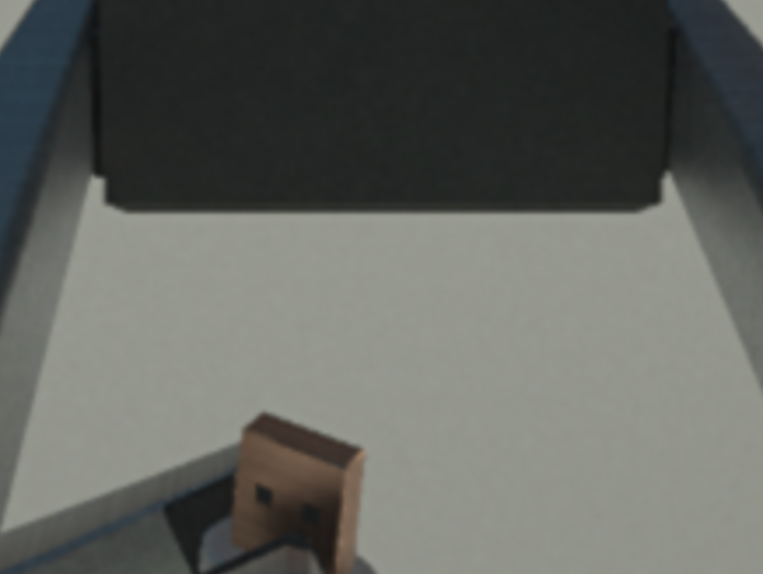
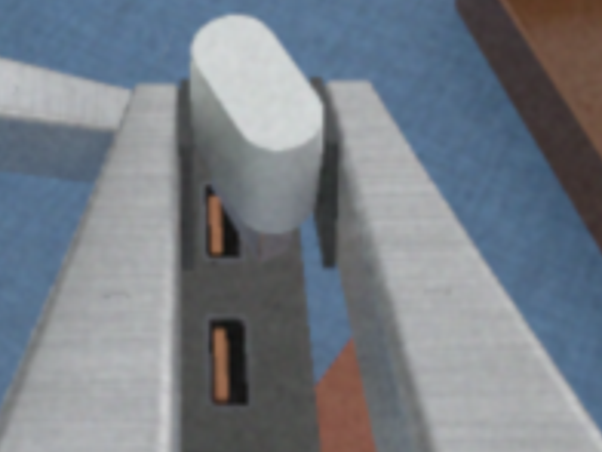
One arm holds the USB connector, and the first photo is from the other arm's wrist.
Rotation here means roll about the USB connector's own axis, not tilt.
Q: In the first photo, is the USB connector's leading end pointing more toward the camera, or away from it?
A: Toward
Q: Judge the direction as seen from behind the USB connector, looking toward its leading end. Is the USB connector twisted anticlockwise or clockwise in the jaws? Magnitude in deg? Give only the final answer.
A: Anticlockwise, 28 degrees
